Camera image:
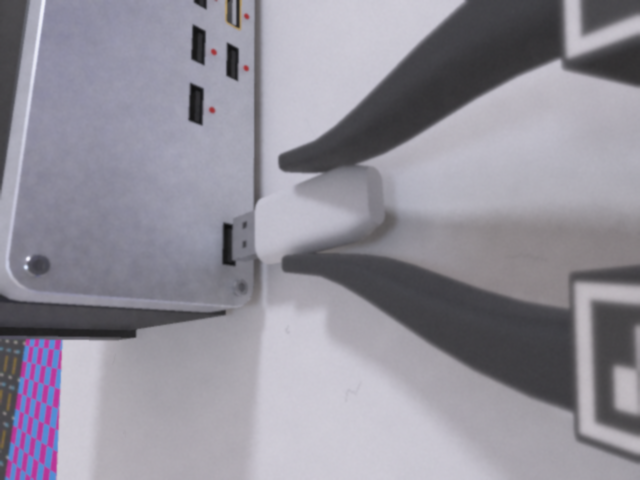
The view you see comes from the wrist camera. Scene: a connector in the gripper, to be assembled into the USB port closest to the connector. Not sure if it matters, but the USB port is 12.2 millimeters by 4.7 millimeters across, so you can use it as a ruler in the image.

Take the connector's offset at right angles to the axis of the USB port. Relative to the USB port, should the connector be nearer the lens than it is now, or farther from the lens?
Nearer
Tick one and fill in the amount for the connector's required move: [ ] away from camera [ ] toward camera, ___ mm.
Toward camera, 2 mm
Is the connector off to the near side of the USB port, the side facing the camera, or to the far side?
far
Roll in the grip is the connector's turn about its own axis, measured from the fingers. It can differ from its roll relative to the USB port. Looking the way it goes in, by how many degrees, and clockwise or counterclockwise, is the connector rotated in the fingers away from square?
It's rotated 11° clockwise away from square.
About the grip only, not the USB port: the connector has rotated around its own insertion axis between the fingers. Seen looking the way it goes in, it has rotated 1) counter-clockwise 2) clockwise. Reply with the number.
2
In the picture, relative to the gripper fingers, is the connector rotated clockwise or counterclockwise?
It's rotated clockwise.
